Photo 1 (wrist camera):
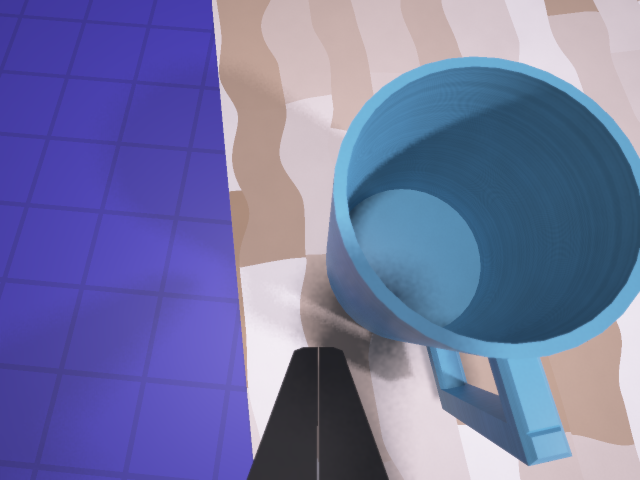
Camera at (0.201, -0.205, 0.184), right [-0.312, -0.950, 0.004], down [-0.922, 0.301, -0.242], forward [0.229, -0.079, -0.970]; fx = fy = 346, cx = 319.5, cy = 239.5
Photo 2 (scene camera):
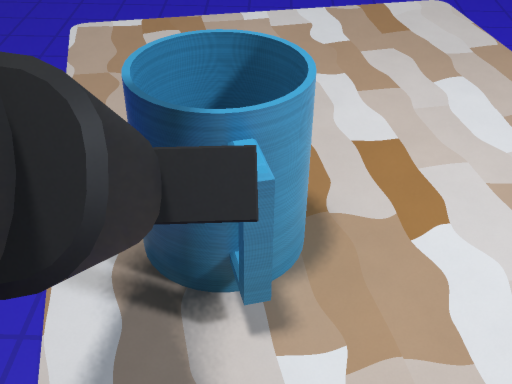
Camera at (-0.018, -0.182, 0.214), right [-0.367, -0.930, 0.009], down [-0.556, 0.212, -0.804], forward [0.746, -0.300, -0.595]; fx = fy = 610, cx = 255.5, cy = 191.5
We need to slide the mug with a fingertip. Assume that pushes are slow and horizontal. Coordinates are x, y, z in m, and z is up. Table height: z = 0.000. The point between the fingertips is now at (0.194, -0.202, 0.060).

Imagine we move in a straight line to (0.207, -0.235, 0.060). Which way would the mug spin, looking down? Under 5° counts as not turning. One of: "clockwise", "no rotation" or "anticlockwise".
no rotation

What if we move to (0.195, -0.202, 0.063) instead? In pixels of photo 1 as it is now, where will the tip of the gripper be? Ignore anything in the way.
(317, 346)

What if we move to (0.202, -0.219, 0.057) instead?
(355, 312)

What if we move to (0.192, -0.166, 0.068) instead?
(209, 394)
